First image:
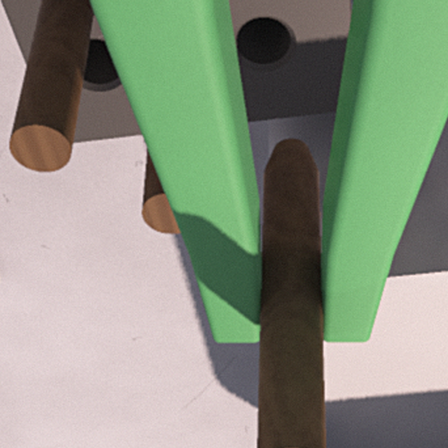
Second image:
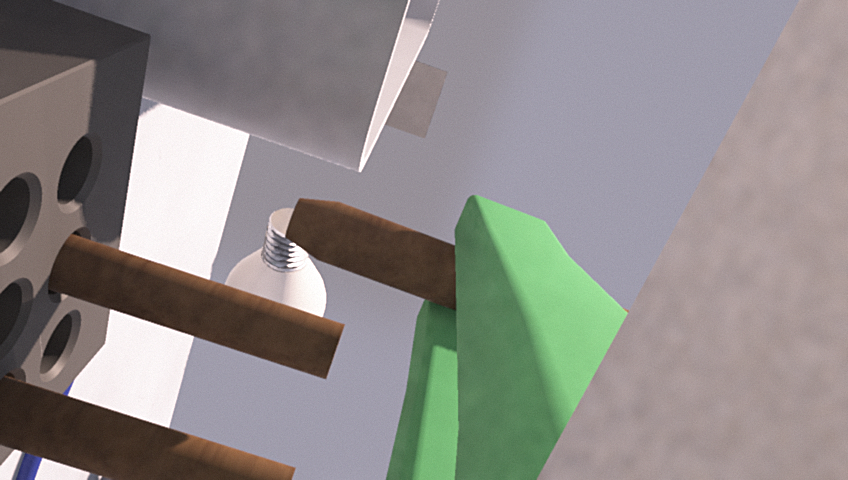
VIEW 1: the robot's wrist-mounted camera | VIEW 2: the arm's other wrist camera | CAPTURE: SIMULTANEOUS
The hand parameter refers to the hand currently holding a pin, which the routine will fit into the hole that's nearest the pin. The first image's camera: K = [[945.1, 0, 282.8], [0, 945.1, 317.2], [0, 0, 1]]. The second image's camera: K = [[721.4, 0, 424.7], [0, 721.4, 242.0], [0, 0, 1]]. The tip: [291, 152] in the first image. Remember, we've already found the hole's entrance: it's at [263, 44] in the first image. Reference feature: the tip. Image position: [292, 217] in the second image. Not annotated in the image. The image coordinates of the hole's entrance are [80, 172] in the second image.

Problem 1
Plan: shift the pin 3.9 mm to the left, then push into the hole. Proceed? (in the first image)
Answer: Not yet. Tilt the pin's back end 2 deg to the right, pivoting on its tip. Then make that move, and guide it straight in.
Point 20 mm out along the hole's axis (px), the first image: [266, 112]
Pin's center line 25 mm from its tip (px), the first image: [291, 266]
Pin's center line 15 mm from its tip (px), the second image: [390, 253]
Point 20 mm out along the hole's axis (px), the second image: [215, 218]
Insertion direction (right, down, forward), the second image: [-0.94, -0.32, -0.06]
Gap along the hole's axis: 30.5 mm
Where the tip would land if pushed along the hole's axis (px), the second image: [85, 147]
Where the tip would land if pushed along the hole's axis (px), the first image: [284, 43]

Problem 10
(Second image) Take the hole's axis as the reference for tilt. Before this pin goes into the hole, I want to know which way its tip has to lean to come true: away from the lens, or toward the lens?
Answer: Away from the lens

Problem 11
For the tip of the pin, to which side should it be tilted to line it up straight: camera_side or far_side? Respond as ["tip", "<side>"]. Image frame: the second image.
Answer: ["tip", "far_side"]
